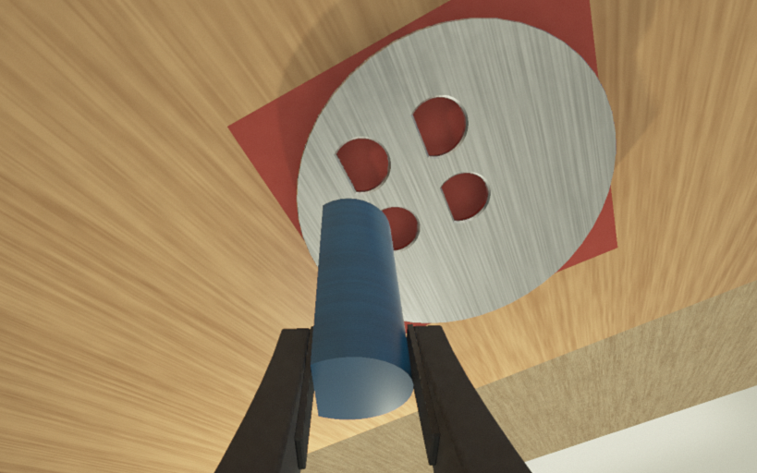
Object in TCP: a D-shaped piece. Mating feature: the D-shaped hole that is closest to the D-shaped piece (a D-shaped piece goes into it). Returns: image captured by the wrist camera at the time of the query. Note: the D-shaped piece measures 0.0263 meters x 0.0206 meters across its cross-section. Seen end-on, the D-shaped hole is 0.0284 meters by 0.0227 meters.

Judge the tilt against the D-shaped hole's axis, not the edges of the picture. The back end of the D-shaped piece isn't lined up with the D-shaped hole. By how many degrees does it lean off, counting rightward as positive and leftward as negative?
-4°

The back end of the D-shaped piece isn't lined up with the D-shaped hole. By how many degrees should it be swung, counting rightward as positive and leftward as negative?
+4°

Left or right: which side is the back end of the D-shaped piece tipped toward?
Left

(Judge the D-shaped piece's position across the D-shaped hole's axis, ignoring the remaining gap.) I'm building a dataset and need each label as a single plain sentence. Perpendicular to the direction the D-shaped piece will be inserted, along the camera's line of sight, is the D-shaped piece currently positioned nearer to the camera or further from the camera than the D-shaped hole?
It is positioned nearer to the camera.

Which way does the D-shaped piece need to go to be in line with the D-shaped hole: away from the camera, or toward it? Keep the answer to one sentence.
It needs to go away from the camera.

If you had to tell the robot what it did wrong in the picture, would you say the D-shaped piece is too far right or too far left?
I'd say it's too far left.

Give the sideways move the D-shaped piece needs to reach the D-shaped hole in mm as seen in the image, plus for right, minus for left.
+9 mm

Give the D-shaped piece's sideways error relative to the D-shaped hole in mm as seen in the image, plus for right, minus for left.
-9 mm

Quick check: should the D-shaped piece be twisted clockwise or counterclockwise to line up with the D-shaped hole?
counterclockwise

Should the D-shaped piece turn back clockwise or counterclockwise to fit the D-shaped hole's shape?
counterclockwise

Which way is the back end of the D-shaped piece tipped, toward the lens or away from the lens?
Away from the lens

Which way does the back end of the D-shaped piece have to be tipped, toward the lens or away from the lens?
Toward the lens

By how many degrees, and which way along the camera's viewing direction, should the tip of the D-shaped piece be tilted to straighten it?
10° away from the camera
